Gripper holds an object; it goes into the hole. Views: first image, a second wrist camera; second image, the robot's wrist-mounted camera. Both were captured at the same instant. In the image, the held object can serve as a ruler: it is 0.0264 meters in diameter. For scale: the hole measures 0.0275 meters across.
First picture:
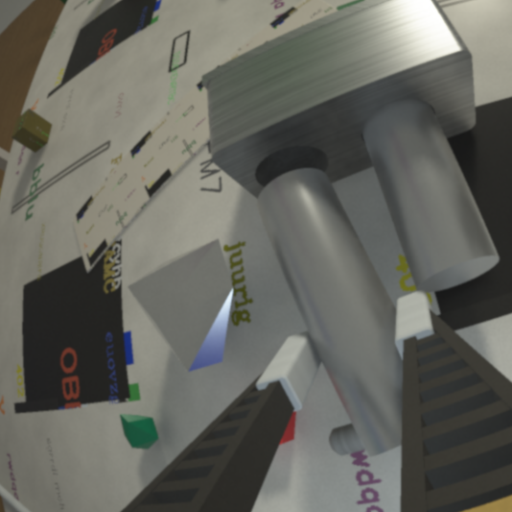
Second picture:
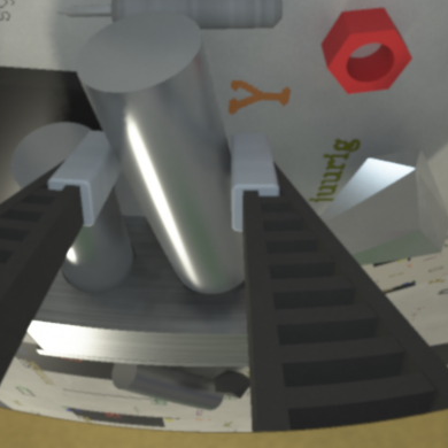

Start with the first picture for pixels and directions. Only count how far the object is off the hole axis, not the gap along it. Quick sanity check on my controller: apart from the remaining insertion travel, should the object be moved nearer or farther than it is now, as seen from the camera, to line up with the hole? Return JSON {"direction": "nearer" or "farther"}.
{"direction": "farther"}

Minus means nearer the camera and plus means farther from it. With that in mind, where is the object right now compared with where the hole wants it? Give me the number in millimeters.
-4.0 mm

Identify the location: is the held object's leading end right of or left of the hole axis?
Left

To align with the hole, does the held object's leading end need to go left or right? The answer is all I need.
Right

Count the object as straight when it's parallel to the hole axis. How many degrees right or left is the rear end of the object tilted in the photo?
9.0° right.

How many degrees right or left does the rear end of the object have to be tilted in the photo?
9.0° left.

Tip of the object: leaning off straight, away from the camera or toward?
Away

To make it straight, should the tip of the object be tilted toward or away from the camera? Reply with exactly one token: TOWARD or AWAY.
TOWARD
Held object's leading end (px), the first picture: [293, 194]
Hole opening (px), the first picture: [292, 169]
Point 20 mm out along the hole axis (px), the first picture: [303, 217]
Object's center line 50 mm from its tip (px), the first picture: [355, 327]
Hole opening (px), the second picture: [214, 263]
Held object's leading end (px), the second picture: [214, 257]
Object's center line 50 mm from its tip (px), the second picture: [177, 161]
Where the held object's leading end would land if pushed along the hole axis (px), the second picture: [215, 274]
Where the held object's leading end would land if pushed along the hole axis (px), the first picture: [286, 164]

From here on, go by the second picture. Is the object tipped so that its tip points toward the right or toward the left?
Its tip points toward the right.

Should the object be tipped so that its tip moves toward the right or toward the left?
Its tip should move toward the left.
